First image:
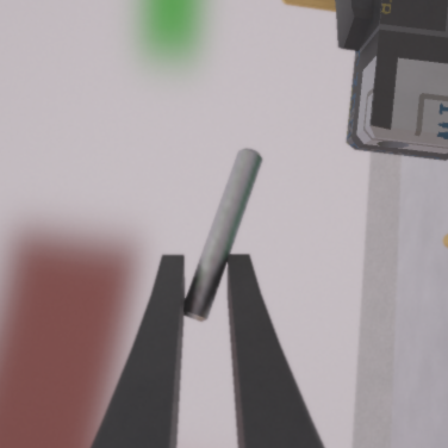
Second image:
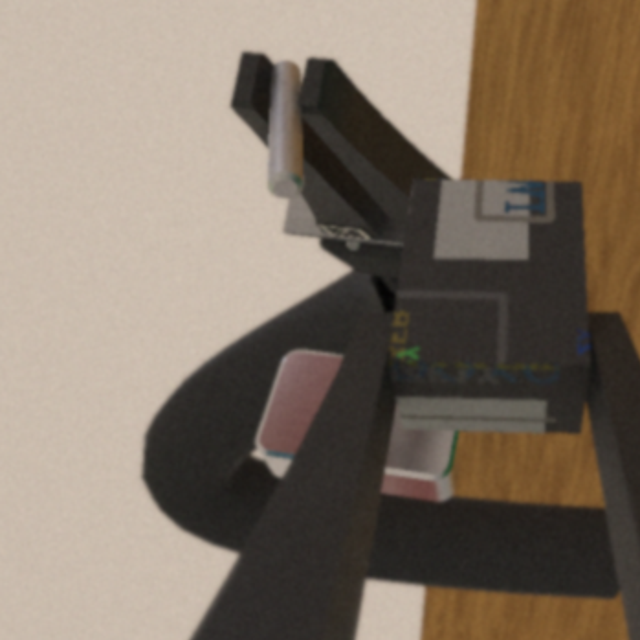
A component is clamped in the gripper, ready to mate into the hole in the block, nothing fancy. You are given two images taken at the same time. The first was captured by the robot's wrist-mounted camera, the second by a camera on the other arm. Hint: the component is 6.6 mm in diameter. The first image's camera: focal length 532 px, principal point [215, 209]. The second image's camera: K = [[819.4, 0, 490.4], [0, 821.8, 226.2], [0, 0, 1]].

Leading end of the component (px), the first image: [251, 152]
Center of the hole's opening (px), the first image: [392, 144]
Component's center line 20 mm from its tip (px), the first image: [225, 225]
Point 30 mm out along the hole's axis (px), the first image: [381, 265]
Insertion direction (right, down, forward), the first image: [0.12, -0.99, 0.06]
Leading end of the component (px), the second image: [285, 188]
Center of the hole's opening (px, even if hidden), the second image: [465, 223]
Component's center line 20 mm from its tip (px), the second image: [285, 128]
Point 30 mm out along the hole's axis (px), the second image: [474, 113]
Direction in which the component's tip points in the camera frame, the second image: [0.18, 0.65, -0.74]
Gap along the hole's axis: 5 mm
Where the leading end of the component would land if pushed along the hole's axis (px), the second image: [279, 210]
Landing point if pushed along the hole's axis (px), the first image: [254, 130]
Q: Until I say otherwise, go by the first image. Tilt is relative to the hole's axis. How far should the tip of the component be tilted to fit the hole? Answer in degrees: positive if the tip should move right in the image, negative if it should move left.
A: -11°
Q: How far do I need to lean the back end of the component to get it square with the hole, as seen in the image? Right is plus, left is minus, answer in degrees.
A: 11°
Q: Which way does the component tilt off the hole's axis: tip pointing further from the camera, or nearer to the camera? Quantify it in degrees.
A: 11° further
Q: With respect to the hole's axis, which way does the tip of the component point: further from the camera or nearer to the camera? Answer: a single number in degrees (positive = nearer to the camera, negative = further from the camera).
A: -11
